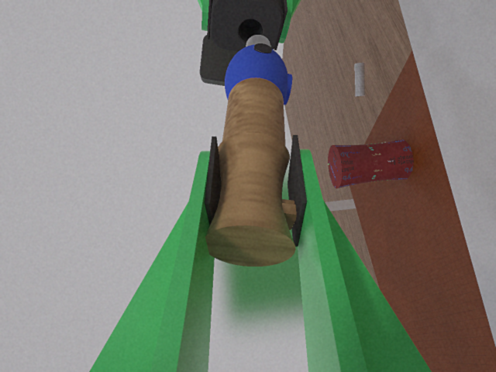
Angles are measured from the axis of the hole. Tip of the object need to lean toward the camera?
Yes

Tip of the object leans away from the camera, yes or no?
Yes

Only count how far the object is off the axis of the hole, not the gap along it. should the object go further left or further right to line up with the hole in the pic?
further left

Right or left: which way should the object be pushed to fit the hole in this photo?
It should be pushed to the left.

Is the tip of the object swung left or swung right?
It's swung right.

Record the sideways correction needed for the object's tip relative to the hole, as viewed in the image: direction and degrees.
Left, 2°
